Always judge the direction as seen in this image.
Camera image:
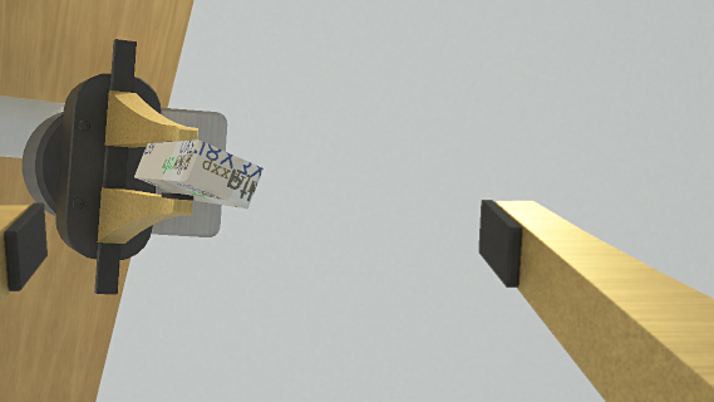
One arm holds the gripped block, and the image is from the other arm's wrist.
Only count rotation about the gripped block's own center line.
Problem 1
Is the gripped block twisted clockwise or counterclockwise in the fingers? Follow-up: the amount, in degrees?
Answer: 18 degrees clockwise
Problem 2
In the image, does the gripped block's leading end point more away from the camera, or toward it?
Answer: toward
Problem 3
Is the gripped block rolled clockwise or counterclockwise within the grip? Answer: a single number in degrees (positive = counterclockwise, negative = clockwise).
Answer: -18
